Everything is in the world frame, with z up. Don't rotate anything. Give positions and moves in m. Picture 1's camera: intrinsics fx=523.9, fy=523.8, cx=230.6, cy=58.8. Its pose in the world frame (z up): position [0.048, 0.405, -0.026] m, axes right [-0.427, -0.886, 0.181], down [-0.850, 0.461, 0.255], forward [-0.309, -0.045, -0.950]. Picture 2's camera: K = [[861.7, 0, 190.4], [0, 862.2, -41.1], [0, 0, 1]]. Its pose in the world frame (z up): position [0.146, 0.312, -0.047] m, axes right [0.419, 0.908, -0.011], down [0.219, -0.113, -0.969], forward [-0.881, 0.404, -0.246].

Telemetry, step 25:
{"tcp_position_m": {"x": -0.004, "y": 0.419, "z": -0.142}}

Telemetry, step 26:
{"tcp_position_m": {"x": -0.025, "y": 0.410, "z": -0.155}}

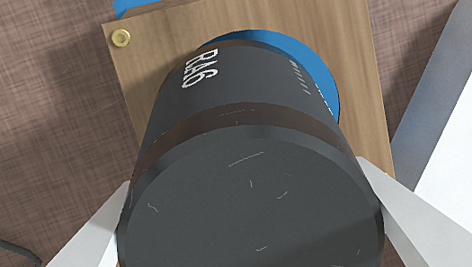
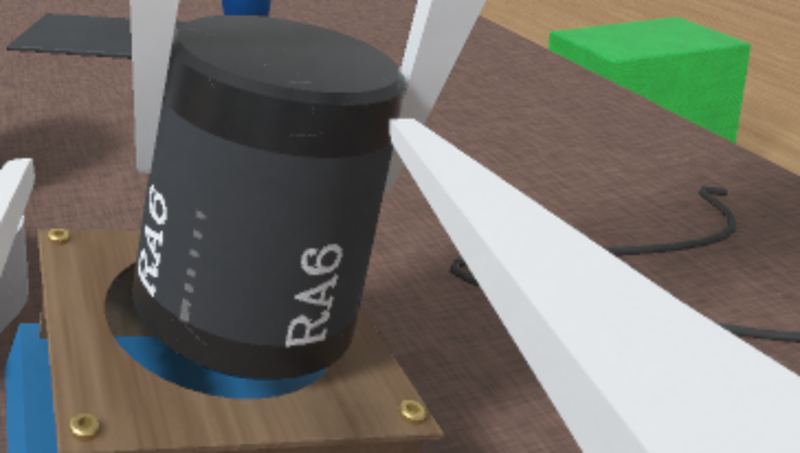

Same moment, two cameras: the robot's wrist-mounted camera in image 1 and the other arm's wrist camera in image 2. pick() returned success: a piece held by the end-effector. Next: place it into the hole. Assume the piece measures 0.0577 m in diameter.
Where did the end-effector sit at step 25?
{"x": -0.004, "y": 0.419, "z": -0.142}
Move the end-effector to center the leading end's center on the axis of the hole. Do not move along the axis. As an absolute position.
{"x": -0.027, "y": 0.405, "z": -0.154}
